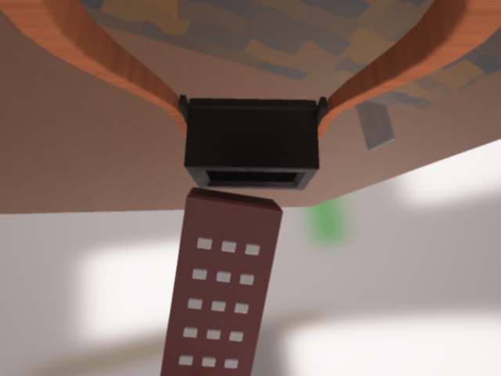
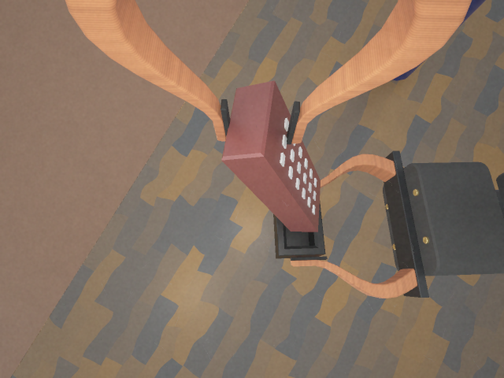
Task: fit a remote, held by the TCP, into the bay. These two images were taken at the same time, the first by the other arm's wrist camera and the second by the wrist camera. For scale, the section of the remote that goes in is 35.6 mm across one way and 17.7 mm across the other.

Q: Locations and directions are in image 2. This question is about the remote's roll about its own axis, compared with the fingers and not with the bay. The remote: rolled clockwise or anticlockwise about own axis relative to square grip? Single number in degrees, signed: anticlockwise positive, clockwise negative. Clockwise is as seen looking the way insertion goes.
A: -6
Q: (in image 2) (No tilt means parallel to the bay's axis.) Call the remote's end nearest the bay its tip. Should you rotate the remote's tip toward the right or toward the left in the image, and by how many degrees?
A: Toward the left, 23°
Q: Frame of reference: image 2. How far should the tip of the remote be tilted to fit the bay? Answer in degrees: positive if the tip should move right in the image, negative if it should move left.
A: -23°
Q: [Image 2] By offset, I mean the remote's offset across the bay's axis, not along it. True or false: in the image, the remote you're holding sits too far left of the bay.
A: False
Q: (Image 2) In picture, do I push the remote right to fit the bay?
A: No
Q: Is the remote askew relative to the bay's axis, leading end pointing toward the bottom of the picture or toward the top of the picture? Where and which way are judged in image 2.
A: down
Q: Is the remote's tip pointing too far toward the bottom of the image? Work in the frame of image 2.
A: Yes
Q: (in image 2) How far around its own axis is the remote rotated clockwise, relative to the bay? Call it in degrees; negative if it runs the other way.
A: 9
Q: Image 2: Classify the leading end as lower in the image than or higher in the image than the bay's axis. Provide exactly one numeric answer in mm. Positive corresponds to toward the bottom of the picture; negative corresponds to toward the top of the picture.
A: -6
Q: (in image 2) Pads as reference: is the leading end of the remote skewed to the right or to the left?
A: right
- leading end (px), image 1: (235, 196)
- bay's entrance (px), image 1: (251, 179)
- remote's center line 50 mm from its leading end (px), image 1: (214, 313)
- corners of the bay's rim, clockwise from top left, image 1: (203, 172), (299, 173), (292, 186), (209, 185)
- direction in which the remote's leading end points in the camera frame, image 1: [0.17, -0.97, -0.14]
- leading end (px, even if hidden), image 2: (306, 206)
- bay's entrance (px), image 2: (299, 218)
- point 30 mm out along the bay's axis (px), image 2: (306, 208)
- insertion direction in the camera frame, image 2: [0.01, 0.30, 0.95]
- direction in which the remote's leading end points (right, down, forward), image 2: [0.39, 0.41, 0.82]
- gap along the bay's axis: 8 mm
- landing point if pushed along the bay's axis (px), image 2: (304, 209)
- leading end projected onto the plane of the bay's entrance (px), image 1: (235, 176)
